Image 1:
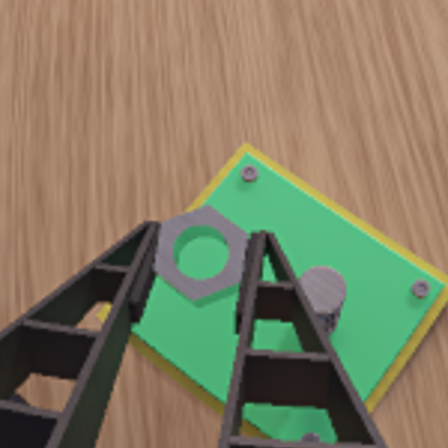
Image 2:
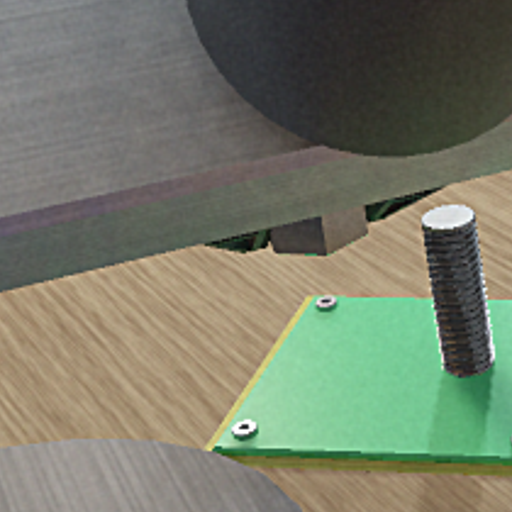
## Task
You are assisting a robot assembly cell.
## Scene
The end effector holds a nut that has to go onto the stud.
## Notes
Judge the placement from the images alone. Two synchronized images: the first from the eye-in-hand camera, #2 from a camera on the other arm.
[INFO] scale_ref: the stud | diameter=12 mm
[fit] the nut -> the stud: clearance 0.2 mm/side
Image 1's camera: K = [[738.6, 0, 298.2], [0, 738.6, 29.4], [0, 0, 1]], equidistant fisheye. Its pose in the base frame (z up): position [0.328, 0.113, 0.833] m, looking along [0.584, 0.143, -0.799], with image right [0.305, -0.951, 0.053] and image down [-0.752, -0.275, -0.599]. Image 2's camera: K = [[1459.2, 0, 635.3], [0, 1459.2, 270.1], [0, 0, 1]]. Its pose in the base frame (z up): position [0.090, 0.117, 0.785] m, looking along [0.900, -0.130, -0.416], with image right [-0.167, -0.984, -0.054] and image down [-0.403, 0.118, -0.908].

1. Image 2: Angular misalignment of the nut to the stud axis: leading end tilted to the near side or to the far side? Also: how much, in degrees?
1.5° to the far side
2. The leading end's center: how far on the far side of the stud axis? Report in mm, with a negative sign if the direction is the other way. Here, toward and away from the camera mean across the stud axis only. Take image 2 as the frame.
-1.4
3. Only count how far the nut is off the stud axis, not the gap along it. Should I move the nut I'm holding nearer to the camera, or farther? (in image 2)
I should move it farther.
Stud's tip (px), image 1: (321, 289)
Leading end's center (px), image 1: (205, 262)
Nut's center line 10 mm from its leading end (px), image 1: (200, 251)
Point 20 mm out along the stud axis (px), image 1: (324, 267)
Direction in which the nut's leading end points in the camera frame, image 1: [-0.03, 0.52, 0.85]
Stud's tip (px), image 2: (448, 216)
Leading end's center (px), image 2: (316, 233)
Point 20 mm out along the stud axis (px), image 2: (435, 129)
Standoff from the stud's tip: 1.7 mm
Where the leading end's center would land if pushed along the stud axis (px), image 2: (318, 240)
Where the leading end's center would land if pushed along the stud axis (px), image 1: (205, 264)
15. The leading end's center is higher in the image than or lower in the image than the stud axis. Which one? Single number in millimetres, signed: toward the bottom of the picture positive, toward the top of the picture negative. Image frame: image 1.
-5.7
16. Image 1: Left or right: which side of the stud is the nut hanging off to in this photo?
left
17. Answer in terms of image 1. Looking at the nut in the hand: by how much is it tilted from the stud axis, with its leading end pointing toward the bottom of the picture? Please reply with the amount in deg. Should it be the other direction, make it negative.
-1.9
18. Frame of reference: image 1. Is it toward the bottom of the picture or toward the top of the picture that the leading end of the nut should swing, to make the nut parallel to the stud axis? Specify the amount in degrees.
1.9° down
